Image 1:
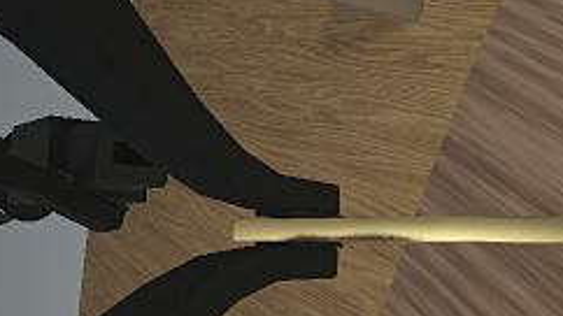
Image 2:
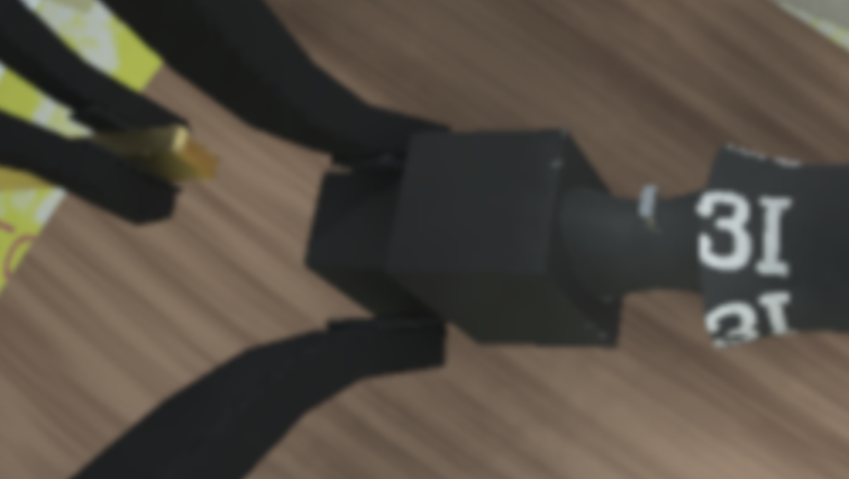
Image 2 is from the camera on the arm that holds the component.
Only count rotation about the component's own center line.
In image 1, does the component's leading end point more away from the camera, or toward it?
toward

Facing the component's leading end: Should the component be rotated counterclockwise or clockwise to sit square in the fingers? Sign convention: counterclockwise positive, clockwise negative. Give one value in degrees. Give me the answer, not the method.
-20
